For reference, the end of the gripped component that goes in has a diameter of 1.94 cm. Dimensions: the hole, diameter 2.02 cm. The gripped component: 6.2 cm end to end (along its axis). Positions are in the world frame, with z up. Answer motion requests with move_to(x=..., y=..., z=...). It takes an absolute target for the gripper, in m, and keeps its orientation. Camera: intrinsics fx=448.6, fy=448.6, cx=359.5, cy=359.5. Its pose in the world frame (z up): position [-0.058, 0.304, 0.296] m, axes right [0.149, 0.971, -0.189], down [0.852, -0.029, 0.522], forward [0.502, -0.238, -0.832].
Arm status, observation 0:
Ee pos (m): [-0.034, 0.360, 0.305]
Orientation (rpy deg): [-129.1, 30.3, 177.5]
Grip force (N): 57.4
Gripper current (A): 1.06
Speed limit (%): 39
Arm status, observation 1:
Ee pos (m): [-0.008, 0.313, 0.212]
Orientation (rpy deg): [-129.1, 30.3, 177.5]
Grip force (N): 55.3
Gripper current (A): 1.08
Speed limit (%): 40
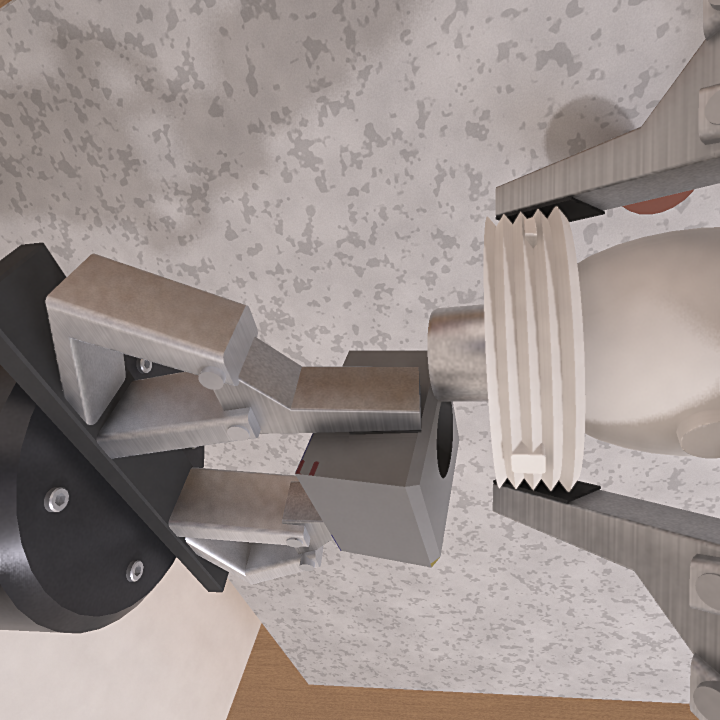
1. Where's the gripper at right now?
[-0.008, 0.313, 0.212]
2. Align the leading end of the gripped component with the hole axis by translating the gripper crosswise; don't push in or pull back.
move_to(x=0.016, y=0.314, z=0.209)
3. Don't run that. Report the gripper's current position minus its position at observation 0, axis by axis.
[0.026, -0.047, -0.093]
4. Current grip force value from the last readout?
55.3 N
